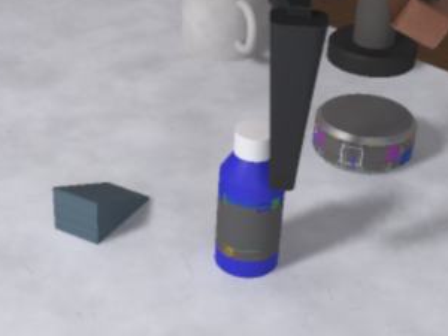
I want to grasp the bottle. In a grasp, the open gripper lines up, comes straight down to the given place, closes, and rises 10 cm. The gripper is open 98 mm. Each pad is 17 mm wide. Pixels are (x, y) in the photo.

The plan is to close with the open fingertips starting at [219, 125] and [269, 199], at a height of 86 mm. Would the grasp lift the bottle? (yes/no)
yes
